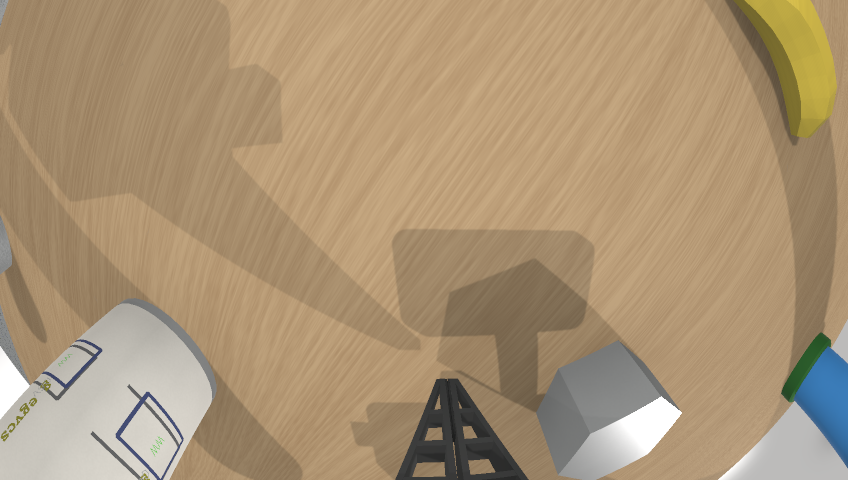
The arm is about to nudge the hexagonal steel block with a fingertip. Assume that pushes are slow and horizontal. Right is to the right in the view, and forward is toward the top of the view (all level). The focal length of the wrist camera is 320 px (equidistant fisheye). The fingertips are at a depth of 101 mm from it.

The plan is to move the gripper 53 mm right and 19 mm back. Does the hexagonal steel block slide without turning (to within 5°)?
Yes
